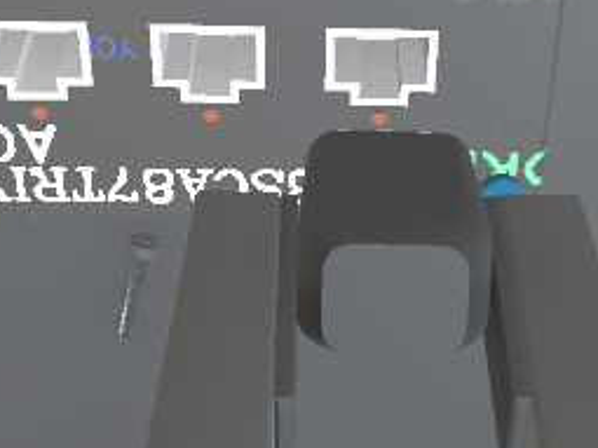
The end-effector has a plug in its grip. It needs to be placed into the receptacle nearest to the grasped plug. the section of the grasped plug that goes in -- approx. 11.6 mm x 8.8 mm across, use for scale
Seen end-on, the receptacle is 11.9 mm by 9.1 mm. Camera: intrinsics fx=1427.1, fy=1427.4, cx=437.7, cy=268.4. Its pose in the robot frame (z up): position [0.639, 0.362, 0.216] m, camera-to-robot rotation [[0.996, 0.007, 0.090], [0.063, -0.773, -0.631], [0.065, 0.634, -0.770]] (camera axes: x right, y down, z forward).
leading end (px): (385, 157)
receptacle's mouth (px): (381, 60)
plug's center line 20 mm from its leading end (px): (389, 209)
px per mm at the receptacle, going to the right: 7.9
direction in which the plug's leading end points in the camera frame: [-0.05, -0.35, 0.94]
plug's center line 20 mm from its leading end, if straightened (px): (392, 263)
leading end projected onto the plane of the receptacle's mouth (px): (381, 85)
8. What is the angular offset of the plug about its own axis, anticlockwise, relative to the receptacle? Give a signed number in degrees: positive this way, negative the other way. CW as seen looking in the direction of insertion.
0
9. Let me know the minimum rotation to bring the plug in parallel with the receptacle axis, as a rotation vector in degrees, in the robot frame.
[19, 2, 0]
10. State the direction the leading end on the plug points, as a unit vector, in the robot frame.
[0.03, -0.32, -0.95]
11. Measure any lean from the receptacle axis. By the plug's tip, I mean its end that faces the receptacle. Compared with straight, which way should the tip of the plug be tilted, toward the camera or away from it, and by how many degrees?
Toward the camera, 19°
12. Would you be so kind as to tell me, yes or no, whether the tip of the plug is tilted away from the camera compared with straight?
Yes
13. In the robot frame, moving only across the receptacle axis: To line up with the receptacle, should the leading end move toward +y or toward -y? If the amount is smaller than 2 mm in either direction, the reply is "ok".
+y
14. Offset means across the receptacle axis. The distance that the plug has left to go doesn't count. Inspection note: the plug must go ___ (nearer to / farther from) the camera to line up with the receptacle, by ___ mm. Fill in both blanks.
Nearer to, 3.6 mm
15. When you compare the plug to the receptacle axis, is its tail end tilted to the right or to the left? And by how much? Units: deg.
0°
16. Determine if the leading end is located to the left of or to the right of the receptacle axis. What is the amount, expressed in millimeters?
left, 0.2 mm
